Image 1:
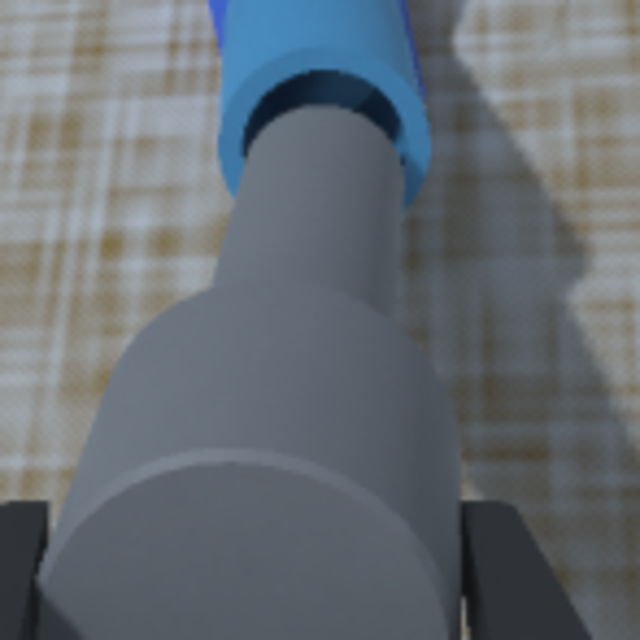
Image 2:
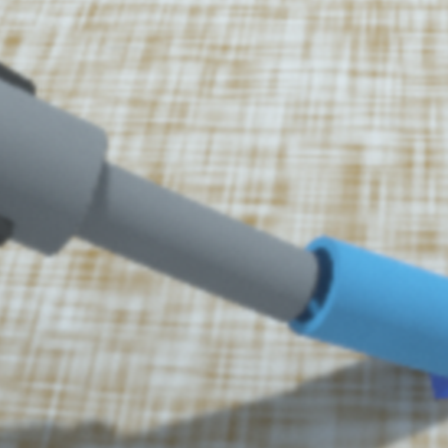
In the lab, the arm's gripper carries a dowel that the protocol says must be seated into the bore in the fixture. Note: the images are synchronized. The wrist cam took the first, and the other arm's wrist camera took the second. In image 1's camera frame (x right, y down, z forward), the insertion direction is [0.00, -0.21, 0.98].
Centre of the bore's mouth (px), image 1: (324, 147)
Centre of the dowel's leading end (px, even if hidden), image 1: (324, 177)
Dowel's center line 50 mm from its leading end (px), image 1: (265, 513)
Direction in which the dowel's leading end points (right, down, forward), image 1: [0.10, -0.21, 0.97]
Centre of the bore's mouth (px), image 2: (311, 285)
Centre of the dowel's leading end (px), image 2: (300, 289)
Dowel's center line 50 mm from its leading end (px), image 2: (33, 173)
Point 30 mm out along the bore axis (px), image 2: (153, 234)
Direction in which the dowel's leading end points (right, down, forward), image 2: [0.81, 0.40, 0.42]
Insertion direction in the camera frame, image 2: [0.81, 0.32, 0.48]
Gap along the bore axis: 0.7 mm
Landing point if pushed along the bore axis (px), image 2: (304, 290)
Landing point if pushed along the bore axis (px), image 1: (324, 173)

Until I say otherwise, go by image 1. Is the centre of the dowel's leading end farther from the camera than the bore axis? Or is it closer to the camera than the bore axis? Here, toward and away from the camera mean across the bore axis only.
Farther

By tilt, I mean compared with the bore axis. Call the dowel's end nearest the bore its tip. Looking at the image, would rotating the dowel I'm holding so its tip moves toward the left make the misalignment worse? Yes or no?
No
